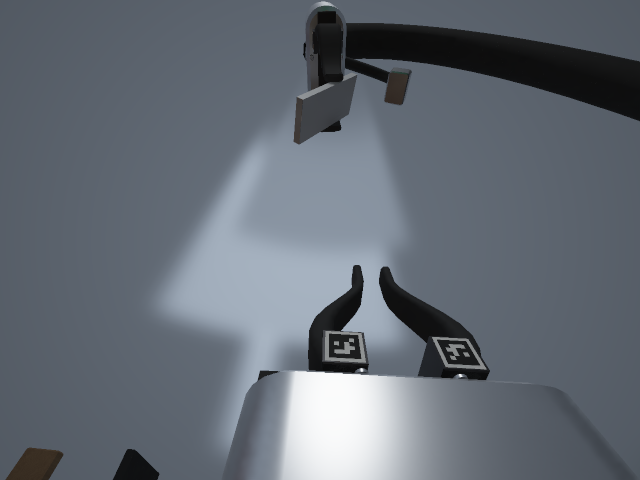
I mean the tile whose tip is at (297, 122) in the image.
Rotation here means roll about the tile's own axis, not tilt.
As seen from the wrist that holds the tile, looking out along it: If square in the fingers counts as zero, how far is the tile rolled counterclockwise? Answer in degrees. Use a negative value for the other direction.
10

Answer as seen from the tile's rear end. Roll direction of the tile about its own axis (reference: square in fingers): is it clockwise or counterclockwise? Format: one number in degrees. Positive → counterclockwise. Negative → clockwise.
10

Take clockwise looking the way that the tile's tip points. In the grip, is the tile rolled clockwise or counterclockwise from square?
Counterclockwise

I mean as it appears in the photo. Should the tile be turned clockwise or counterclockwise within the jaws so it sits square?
Counterclockwise
